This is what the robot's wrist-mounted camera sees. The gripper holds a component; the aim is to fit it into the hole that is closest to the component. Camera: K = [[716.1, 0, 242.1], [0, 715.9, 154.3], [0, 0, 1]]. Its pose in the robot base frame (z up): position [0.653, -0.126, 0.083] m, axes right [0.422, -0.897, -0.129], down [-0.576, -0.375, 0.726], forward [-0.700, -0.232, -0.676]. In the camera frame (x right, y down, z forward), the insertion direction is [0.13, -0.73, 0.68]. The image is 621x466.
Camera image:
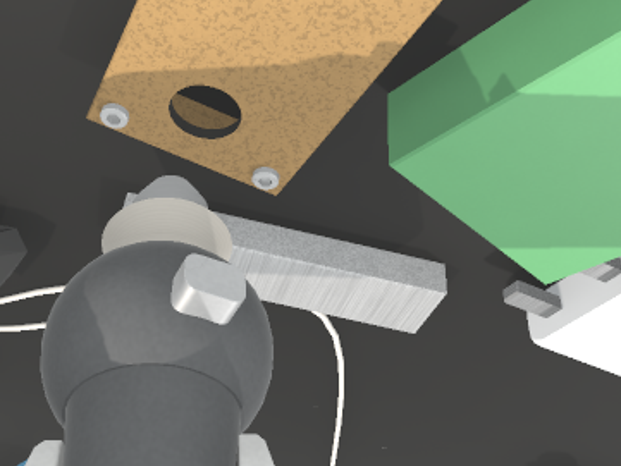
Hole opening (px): [205, 113]
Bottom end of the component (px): [171, 193]
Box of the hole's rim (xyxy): [168, 85, 241, 138]
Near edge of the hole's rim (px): [211, 86]
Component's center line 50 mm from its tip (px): [152, 439]
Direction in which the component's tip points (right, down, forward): [-0.03, -0.60, 0.80]
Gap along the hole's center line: 27 mm
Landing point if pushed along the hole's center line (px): [196, 96]

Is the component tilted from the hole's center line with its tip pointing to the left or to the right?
Left

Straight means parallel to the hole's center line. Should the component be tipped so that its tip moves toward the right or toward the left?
Its tip should move toward the right.

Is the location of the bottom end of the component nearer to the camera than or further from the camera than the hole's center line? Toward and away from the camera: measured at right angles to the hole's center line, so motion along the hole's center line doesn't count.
Nearer

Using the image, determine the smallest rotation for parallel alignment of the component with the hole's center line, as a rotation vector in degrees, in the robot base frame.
[-4, -13, 0]

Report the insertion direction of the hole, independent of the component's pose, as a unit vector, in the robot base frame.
[0.00, 0.00, -1.00]

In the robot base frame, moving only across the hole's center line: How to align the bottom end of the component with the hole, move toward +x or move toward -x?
-x

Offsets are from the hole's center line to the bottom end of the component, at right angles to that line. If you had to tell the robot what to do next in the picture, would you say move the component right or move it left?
I'd say move it right.

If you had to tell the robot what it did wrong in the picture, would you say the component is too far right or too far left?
I'd say it's too far left.

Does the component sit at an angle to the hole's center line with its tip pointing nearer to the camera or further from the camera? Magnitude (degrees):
Further, 12 degrees

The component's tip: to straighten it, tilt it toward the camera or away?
Toward, by 12°.
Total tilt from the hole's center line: 14 degrees
